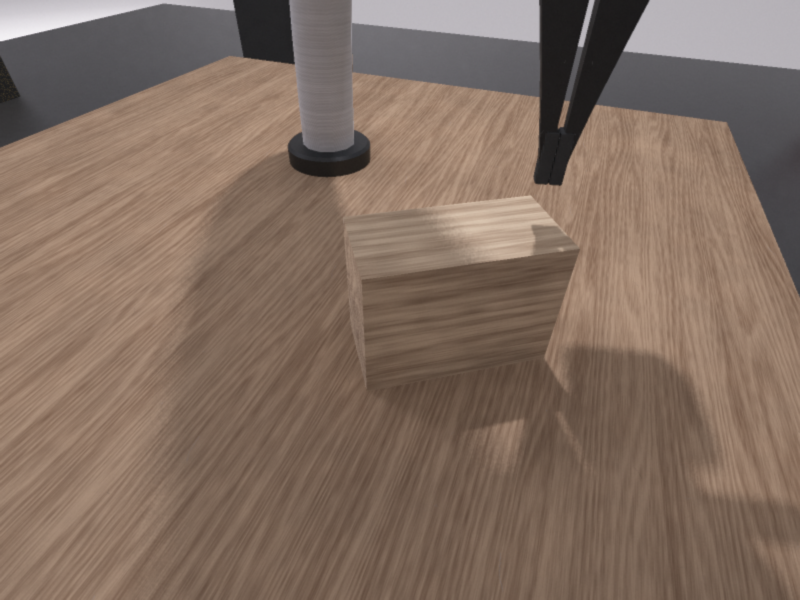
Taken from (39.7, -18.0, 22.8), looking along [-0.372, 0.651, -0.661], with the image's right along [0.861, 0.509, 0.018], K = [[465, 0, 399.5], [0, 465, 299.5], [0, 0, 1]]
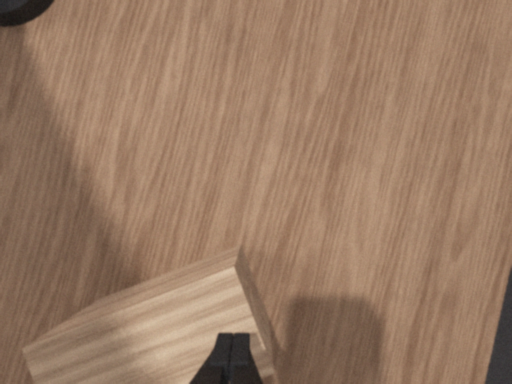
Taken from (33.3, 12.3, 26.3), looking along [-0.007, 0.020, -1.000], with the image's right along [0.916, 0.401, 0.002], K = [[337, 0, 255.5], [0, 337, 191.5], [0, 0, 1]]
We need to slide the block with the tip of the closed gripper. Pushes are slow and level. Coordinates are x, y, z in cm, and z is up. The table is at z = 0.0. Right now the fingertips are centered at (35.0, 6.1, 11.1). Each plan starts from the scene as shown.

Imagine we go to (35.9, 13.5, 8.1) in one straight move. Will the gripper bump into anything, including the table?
No

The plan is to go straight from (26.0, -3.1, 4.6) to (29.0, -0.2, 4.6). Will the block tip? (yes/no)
no

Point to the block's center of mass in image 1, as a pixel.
(449, 292)
